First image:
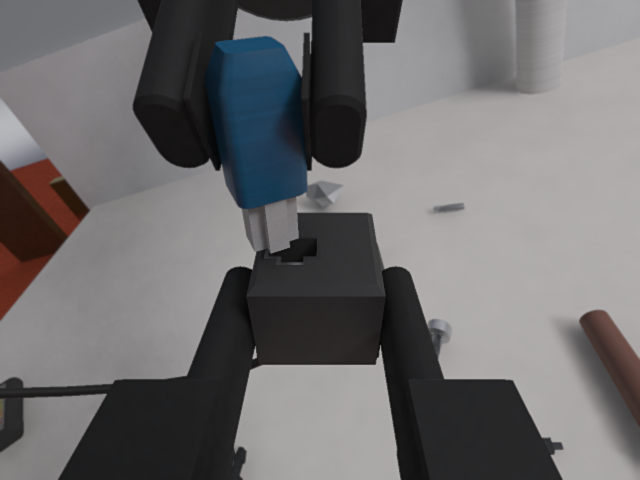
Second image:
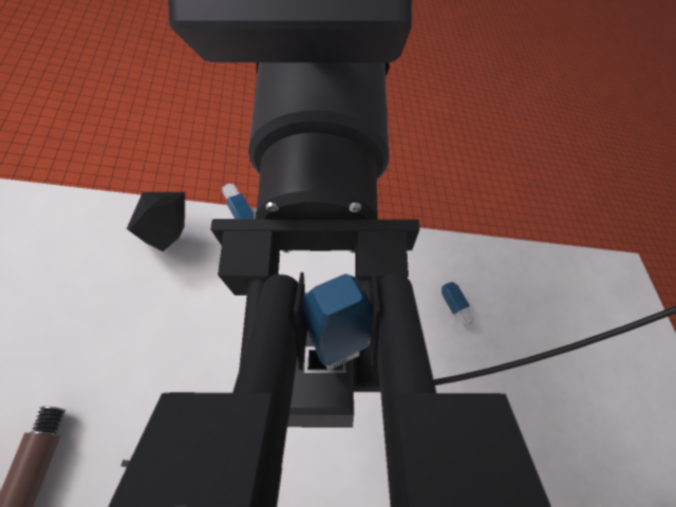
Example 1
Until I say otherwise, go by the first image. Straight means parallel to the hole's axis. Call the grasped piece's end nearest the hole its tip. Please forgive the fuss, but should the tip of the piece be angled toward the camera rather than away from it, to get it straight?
Yes

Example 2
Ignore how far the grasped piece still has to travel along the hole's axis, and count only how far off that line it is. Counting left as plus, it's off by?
5 mm

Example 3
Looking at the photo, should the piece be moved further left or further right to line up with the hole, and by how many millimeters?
Further right, 5 mm

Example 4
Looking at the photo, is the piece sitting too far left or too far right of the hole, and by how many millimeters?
Too far left, 5 mm

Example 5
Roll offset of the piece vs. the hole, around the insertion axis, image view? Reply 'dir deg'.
ccw 26.7

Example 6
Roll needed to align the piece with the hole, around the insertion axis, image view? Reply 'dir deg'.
cw 26.7

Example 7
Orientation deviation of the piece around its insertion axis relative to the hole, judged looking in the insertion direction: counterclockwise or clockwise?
counterclockwise
